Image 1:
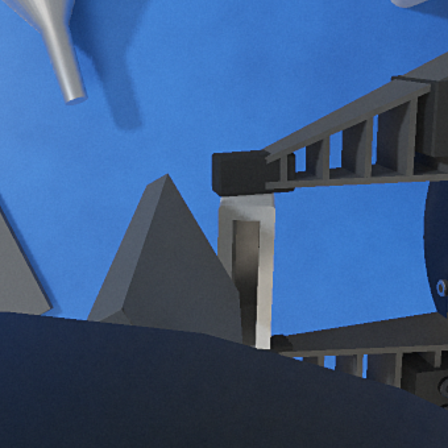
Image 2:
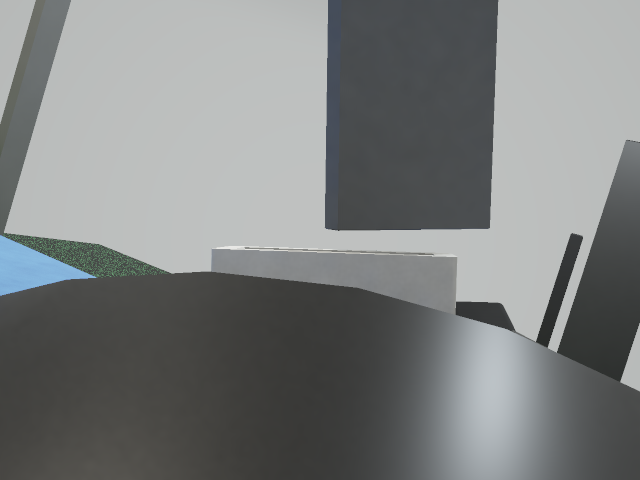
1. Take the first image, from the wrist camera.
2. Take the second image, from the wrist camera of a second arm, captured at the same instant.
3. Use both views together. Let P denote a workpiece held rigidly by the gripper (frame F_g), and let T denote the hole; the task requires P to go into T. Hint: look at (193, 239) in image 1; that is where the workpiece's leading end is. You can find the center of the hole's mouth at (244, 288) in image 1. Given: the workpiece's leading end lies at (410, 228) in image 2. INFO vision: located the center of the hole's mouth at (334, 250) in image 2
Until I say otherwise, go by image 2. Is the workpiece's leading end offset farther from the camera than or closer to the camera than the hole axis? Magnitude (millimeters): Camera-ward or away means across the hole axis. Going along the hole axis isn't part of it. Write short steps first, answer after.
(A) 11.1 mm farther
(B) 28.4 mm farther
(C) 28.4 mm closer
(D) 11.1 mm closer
Image 2: tip at (410, 228), hole at (334, 250)
Image 1: tip at (193, 239), hole at (244, 288)
Let g be the gap along the axis, d the offset away from image 2's camera, and s the offset to the right in image 2
s ≈ 13.1 mm
In image 2 it looks 4.5 mm out along the axis: 1.0 g + 0.05 d = 4.5
In image 1 it looks -12.1 mm across the axis (right is positive): -1.0 d - 0.08 s = -12.1
Solving: g = 3.9 mm, d = 11.1 mm
=> A

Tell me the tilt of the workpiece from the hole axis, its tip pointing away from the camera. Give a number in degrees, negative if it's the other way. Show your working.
Tip at (410, 228)
30 mm back along its center line: (414, 63)
If it were straight, that would be at (415, 65)
The difference has a component of 2.4 px closer to the camera
At about 1.54 px/mm, that's 2.4 / 1.54 = 1.6 mm
Its tail end leans asin(1.6 / 30) = 3° that way, so its tip points farther from the camera
=> 3

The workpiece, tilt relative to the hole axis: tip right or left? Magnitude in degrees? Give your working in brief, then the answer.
Tip at (410, 228)
30 mm back along its center line: (414, 63)
If it were straight, that would be at (415, 65)
The difference has a component of 1.6 px left
At about 5.54 px/mm, that's 1.6 / 5.54 = 0.3 mm
Its tail end leans asin(0.3 / 30) = 1° that way, so its tip points right
=> right, 1 degree

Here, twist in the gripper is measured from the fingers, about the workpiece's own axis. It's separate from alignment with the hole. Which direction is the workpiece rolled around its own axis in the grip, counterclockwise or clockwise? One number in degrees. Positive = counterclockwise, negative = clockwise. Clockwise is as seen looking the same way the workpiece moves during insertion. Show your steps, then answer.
Across its tip, its midline runs from (331, 229) to (480, 228)
Square in the fingers, that would run from (324, 227) to (499, 230)
So it's rolled about 30° counterclockwise
=> 30

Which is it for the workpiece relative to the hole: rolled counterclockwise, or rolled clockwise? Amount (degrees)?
counterclockwise, 30 degrees

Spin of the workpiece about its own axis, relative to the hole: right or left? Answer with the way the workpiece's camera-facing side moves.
right

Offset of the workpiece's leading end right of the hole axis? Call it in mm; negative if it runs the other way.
13.1

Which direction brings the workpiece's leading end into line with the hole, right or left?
left
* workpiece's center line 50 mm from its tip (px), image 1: (183, 320)
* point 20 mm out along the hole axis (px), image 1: (242, 318)
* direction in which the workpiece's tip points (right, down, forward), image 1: [0.09, -0.31, 0.95]
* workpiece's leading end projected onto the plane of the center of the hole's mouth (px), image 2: (409, 250)
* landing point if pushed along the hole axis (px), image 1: (195, 234)
